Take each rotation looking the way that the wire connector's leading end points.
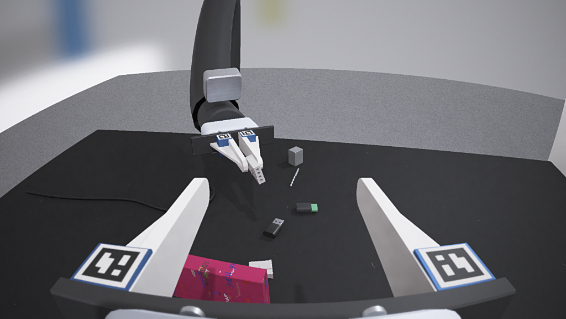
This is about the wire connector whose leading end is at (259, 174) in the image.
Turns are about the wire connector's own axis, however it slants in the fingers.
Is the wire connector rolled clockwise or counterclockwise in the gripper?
Clockwise

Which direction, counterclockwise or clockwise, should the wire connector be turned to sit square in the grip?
Counterclockwise
